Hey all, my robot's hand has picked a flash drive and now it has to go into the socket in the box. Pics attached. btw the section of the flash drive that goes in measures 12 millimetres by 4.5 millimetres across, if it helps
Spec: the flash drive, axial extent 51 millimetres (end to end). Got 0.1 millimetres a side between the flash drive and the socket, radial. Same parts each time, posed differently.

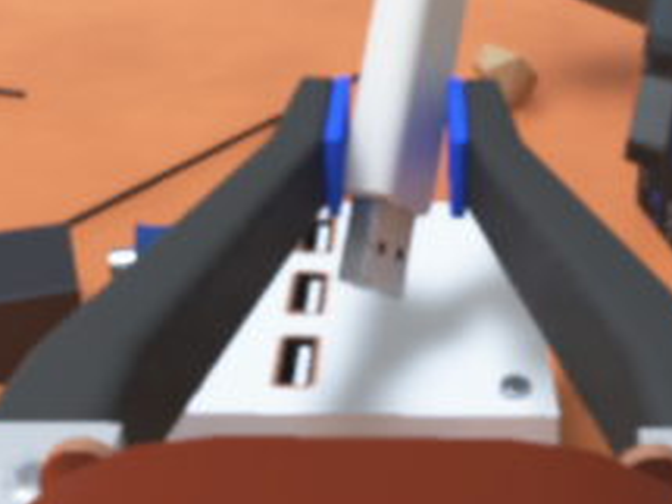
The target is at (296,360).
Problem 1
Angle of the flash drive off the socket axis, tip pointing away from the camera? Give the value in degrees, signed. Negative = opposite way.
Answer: -33
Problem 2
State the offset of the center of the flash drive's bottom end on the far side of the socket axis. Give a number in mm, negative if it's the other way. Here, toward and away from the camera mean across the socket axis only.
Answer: -2.2
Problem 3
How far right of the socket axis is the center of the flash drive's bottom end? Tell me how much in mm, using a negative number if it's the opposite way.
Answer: +10.5

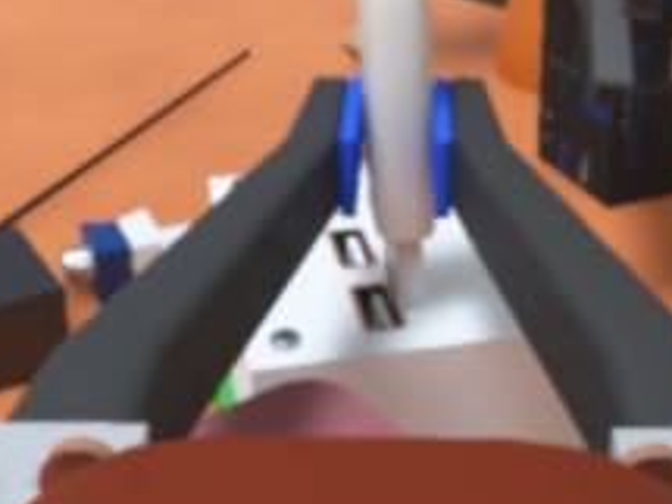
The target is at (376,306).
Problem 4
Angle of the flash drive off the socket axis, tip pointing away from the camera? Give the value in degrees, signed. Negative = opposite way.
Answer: +1
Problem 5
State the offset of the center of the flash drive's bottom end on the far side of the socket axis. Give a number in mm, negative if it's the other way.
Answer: +4.6
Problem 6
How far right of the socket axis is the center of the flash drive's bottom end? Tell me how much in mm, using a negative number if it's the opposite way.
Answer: +4.2

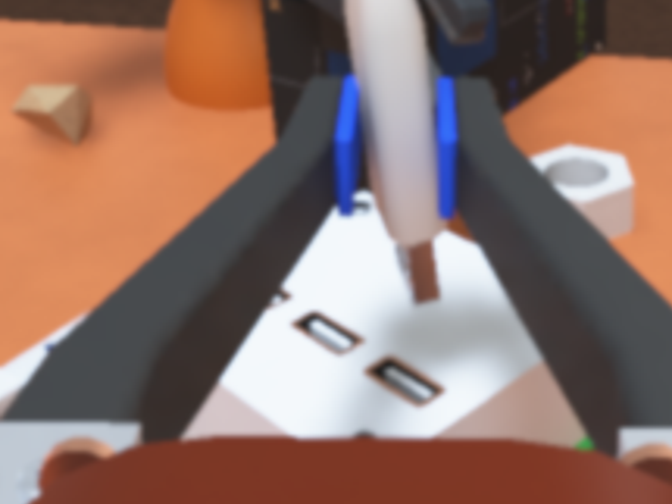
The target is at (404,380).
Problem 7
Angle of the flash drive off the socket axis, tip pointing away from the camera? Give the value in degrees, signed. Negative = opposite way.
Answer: +3
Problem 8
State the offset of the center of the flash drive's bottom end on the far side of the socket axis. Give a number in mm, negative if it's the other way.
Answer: +2.5
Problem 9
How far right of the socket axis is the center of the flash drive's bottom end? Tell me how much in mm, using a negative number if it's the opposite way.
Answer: +3.1

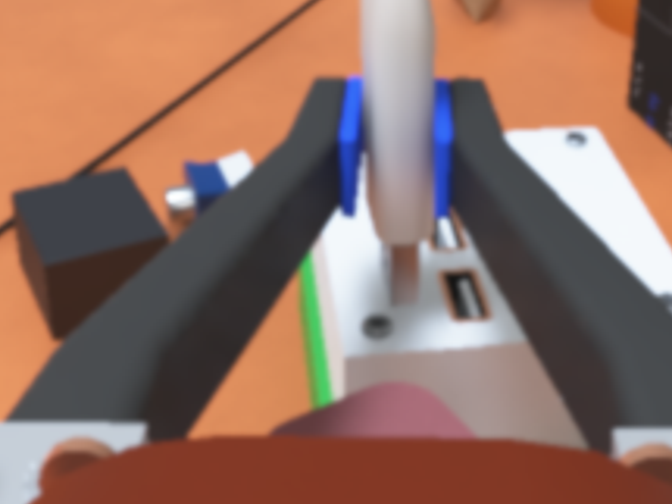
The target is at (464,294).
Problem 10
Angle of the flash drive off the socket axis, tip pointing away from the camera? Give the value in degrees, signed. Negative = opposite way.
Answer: 0
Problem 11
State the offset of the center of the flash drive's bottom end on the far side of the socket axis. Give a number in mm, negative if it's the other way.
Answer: -1.3
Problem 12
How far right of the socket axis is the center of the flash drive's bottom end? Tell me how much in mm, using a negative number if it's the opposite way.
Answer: -10.2

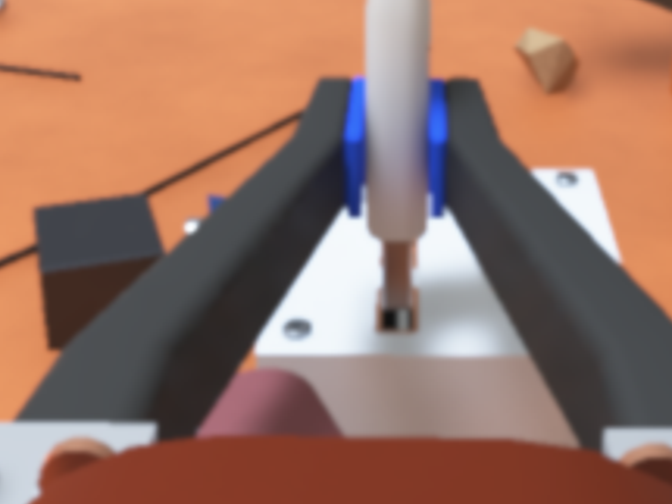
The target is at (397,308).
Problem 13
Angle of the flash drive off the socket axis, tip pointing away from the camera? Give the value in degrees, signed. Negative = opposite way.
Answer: 0
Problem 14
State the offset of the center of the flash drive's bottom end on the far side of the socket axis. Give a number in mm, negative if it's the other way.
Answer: 0.0
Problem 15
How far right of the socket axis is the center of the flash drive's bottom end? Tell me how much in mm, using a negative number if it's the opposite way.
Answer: 0.0
